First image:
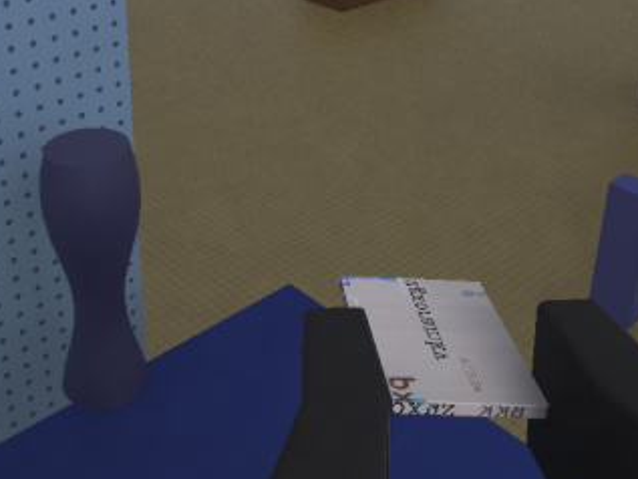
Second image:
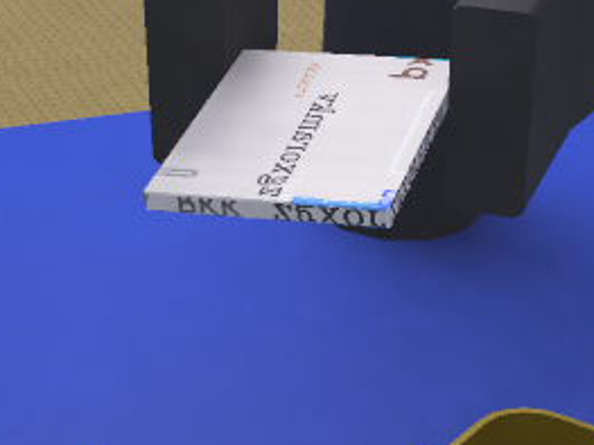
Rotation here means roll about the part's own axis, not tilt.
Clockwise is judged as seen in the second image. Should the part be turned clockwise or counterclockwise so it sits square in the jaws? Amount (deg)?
Clockwise, 5°
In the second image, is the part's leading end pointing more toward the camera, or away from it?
Toward
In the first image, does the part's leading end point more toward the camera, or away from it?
Away
